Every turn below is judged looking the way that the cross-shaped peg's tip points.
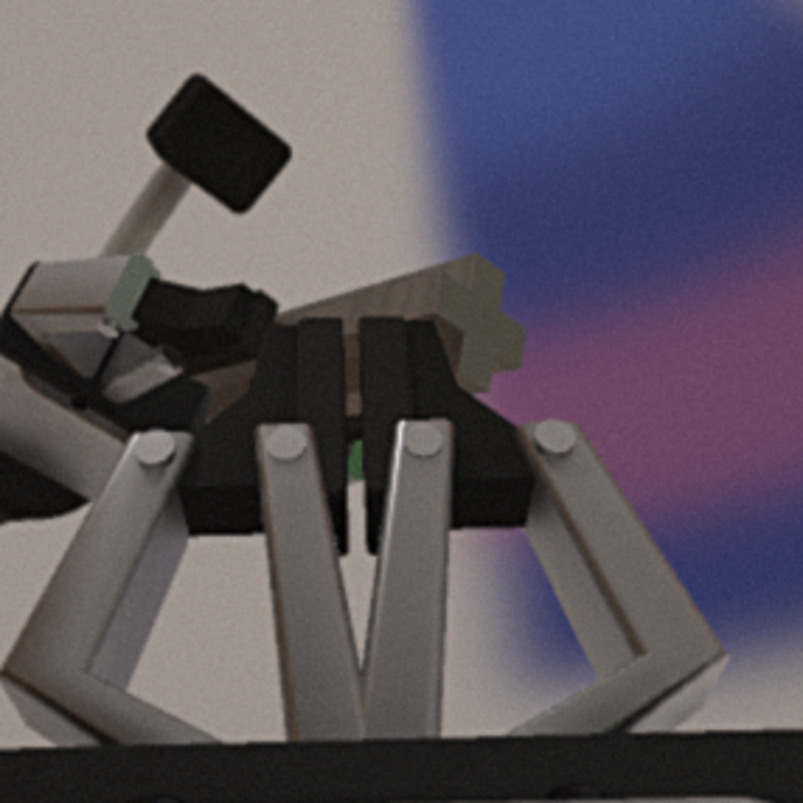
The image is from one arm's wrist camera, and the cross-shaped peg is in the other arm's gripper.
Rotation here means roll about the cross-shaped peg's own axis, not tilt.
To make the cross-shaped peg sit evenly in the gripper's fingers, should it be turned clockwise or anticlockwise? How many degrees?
7 deg anticlockwise
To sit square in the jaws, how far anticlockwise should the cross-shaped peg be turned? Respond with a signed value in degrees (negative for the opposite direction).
+7
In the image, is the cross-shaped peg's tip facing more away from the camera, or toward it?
Toward
